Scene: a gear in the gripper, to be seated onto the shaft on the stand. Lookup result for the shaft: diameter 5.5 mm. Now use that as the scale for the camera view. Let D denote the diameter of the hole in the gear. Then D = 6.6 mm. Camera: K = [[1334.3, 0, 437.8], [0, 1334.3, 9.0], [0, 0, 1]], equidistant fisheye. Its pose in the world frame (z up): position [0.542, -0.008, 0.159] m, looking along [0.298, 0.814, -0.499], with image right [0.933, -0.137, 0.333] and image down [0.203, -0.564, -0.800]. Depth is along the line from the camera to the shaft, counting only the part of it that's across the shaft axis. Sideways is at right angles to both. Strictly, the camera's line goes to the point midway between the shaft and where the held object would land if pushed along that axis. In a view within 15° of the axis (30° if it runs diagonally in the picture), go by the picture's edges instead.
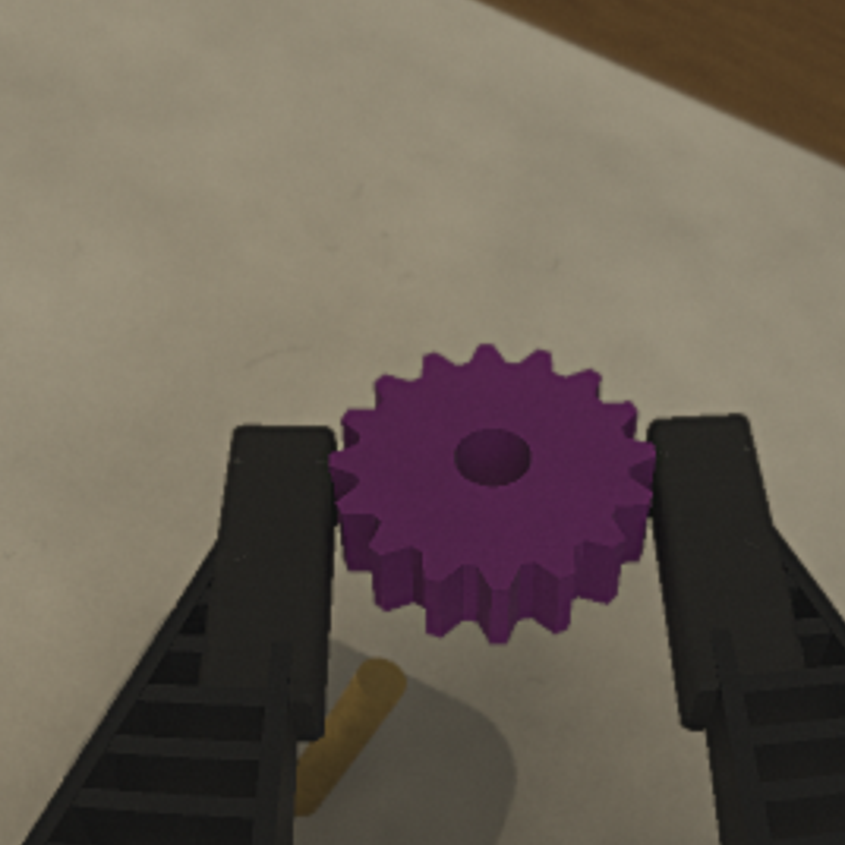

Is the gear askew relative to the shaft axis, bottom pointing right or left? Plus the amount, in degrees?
Right, 19 degrees
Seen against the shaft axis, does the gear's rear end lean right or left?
Left
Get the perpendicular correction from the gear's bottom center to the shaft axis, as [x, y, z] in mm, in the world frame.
[0.0, 0.0, 0.0]
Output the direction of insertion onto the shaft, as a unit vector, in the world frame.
[0.00, 0.00, -1.00]
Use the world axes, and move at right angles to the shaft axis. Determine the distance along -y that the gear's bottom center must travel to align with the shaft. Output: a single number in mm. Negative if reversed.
0.0
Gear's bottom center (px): (491, 516)
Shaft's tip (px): (382, 679)
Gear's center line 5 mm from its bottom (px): (492, 481)
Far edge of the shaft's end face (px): (393, 662)
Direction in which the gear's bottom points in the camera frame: [0.02, 0.86, 0.50]
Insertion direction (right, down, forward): [-0.33, 0.80, 0.50]
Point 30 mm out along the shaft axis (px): (484, 527)
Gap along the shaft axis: 31.8 mm
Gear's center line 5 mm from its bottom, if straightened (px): (512, 484)
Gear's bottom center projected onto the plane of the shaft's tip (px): (382, 679)
